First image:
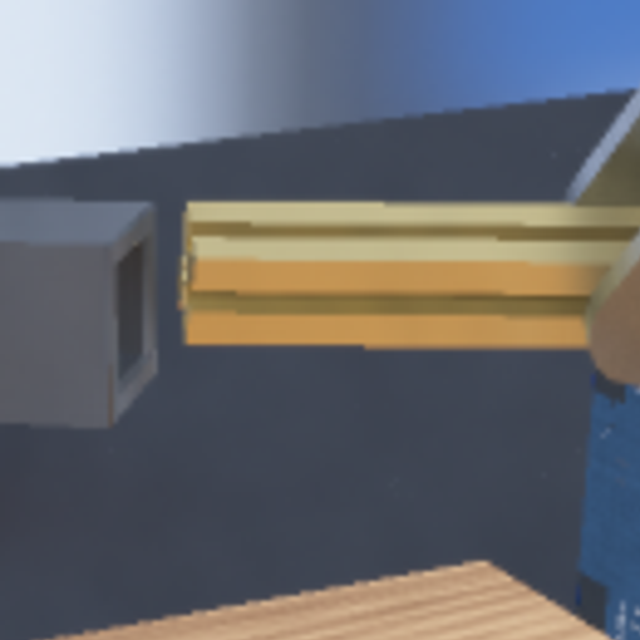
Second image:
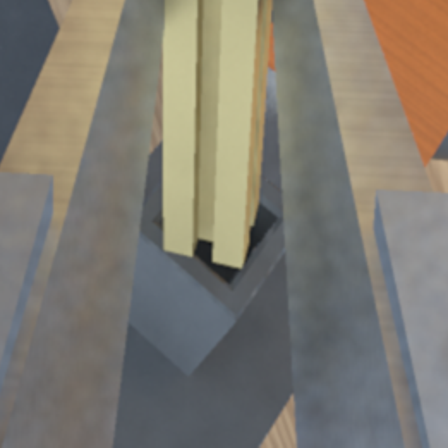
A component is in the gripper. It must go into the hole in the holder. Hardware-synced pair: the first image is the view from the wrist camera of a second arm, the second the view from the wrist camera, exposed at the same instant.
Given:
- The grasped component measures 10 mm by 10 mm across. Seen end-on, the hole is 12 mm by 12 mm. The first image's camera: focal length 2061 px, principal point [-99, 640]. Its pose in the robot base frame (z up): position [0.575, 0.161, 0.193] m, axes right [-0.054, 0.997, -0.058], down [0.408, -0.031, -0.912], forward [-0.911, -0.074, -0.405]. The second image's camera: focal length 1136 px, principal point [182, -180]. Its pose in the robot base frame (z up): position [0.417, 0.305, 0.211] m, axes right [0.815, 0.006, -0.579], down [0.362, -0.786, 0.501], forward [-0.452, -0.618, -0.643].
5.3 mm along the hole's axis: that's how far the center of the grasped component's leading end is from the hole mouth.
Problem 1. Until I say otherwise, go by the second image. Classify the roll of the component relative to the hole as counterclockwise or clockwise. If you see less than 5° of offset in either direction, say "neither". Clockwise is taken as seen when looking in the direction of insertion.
Counterclockwise
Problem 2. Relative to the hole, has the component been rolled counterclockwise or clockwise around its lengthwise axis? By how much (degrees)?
20° counterclockwise
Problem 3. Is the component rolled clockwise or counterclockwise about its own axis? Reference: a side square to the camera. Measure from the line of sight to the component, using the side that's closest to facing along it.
Clockwise
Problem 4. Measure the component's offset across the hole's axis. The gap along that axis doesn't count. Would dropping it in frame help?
No
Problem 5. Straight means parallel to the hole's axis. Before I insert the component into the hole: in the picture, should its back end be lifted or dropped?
Dropped
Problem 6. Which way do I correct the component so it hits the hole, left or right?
right
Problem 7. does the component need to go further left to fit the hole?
no
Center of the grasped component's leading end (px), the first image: [186, 272]
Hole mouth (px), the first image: [134, 313]
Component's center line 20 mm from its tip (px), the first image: [388, 274]
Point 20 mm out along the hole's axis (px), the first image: [334, 321]
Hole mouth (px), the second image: [220, 218]
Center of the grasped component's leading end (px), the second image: [212, 225]
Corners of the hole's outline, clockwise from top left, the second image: [210, 157], [280, 215], [231, 283], [159, 220]
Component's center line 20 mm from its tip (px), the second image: [215, 116]
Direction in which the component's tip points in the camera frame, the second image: [-0.01, 0.83, 0.55]
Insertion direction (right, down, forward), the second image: [-0.25, 0.64, 0.72]
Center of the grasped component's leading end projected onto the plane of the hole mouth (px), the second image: [201, 241]
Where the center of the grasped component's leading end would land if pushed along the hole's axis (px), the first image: [134, 271]
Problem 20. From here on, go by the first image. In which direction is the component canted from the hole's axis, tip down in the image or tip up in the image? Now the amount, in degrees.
1° down
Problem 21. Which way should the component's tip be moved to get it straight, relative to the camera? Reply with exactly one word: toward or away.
away
